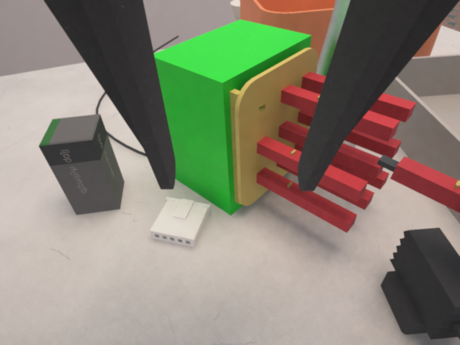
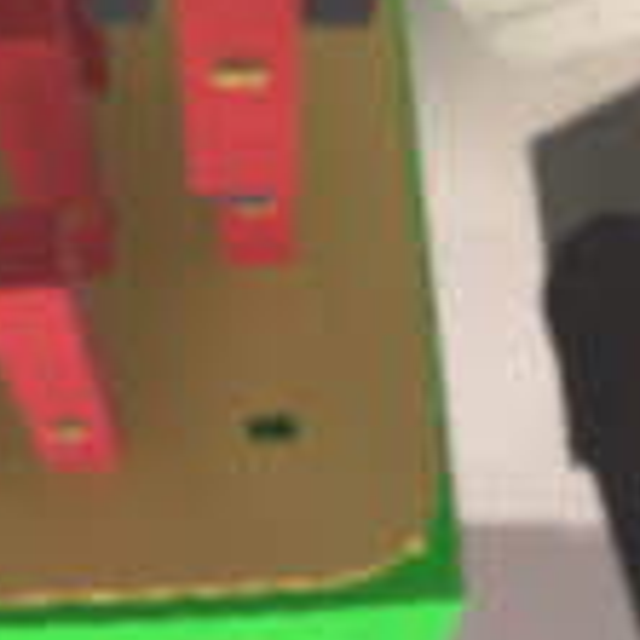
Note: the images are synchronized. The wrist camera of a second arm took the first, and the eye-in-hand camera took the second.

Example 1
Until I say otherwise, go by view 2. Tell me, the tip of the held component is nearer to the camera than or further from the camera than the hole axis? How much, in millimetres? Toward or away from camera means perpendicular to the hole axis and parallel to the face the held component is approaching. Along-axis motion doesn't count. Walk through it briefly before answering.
View 2: tip at (244, 191), hole at (271, 427)
View 1: tip at (380, 159), hole at (262, 108)
Let g be the gap along the axis, d the offset away from view 2's camera, and s the offset to the right in view 2
s ≈ -1.0 mm
In view 2 it looks 16.5 mm out along the axis: 0.27 g + 0.96 d + 0.01 s = 16.5
In view 1 it looks 46.2 mm out along the axis: 0.85 g + 0.31 d - 0.42 s = 46.2
Solving: g = 53.0 mm, d = 2.3 mm
So: Further, 2.3 mm
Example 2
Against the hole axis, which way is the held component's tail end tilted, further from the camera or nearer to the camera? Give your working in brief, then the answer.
Tip at (244, 191)
20 mm back along its center line: (240, 48)
If it were straight, that would be at (234, 64)
The difference has a component of 16.7 px further from the camera
At about 14.75 px/mm, that's 16.7 / 14.75 = 1.1 mm
Its tail end leans asin(1.1 / 20) = 3° that way, so its tip points nearer to the camera
So: Further
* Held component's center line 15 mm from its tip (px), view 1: (422, 179)
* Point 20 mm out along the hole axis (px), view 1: (301, 124)
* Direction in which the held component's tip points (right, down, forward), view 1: [-0.73, -0.47, 0.50]
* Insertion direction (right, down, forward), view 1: [-0.74, -0.42, 0.52]
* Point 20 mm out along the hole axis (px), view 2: (268, 364)
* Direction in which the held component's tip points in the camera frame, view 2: [0.04, 0.56, 0.83]
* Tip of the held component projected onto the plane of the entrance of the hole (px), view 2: (259, 403)
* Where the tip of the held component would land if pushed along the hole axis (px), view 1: (263, 112)
